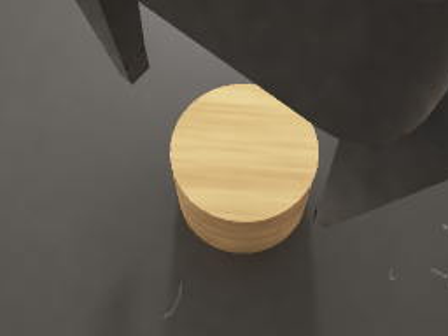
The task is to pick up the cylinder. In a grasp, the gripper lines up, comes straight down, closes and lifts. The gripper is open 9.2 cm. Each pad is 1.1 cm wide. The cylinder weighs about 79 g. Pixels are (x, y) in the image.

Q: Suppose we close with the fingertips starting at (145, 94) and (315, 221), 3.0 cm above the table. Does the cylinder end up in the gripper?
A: Yes
